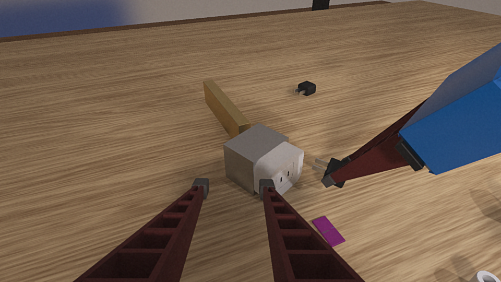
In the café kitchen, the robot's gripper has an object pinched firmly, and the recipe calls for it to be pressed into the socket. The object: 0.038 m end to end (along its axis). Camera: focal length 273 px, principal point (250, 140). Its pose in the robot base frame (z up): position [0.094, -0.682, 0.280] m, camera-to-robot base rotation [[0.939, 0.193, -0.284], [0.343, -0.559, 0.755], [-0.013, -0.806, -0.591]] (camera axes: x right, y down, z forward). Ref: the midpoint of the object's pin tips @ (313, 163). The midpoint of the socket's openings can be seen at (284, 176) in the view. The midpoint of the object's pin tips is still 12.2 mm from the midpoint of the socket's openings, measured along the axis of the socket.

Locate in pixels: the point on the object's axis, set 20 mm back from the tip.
(330, 170)
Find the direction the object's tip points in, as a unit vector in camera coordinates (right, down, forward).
[-0.89, -0.37, 0.27]
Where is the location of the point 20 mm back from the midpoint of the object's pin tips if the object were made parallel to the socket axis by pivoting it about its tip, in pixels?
(329, 171)
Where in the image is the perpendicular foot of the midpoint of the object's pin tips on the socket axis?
(293, 182)
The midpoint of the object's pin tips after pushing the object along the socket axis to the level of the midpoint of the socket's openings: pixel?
(304, 158)
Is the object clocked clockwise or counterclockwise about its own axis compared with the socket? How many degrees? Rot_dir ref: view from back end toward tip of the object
Can't tell exactly from this view: probably between 26° clockwise and 12° counterclockwise. I'd look again from closer, or from another side.
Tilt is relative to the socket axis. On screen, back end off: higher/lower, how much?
Higher, 6°
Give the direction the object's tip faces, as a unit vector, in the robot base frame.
[-0.98, 0.11, 0.15]
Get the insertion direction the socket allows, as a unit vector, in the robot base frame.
[-0.92, 0.40, 0.00]
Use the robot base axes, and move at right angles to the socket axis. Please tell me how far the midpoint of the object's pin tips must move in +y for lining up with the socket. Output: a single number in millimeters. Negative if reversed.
-34.5
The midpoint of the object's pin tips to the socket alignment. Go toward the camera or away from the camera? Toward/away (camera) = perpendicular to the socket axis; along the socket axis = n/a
Toward
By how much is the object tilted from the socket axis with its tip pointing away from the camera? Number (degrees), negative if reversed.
-18
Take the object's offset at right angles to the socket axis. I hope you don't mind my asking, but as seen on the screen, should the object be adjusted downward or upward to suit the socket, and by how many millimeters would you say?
Downward, 28.7 mm
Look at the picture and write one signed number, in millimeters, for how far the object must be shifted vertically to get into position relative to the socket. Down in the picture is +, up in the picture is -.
+28.7 mm
